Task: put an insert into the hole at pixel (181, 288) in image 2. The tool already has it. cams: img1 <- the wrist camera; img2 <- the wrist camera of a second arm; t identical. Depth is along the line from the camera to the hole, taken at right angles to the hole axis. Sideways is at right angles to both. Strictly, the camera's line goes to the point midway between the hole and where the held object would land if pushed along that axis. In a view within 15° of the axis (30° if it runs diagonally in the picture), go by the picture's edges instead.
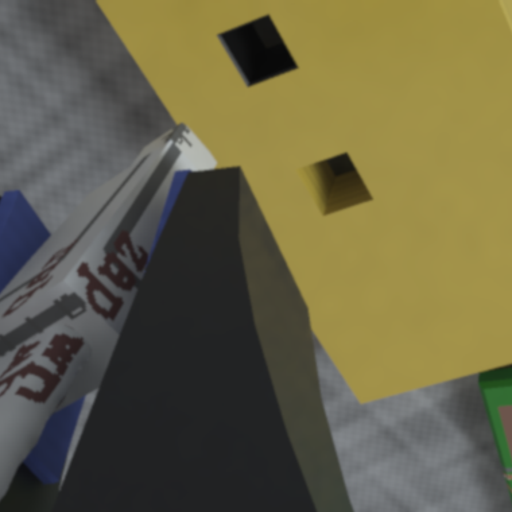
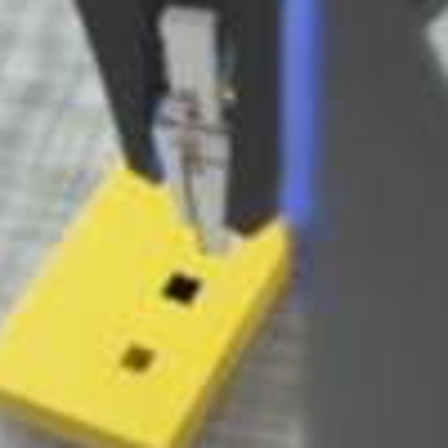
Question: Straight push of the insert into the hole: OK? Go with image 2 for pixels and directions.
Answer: No. Swing the insert's back end 2° to the right and 3° further from the camera, pivoting on its tip. Twist it 11° clockwise, as seen from its back end. Move the insert 5.9 mm to the left and 1.0 mm further from the camera. Then slide it straight in.

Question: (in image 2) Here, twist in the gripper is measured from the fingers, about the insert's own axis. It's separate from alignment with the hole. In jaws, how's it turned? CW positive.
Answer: -24°

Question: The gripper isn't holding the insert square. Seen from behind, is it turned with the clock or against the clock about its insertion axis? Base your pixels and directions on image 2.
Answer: It's turned against the clock.

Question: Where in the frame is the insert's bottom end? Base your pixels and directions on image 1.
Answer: (186, 146)

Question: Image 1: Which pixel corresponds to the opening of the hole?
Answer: (257, 51)

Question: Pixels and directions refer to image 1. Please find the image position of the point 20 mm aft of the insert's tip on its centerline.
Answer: (98, 276)

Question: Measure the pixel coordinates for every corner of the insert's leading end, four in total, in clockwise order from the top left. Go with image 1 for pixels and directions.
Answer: (164, 141), (187, 126), (209, 151), (186, 165)

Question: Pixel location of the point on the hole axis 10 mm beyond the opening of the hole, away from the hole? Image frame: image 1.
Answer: (229, 106)

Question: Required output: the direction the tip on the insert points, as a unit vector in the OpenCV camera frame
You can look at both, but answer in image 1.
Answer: [0.08, -0.61, 0.79]

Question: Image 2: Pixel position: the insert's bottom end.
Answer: (218, 250)

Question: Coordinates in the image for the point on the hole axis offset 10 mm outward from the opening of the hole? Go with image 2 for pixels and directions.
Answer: (177, 246)

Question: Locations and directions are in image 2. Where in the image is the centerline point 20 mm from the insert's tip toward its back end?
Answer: (207, 162)

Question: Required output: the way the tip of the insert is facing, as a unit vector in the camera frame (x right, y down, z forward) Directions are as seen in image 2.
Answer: [0.06, 0.56, 0.82]

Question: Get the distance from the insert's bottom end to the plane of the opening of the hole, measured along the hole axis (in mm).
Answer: 9.5 mm

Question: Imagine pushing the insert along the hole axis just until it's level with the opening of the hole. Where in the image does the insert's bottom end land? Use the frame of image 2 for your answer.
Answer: (221, 290)

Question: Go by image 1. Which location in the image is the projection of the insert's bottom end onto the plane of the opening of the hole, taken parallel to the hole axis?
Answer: (215, 93)
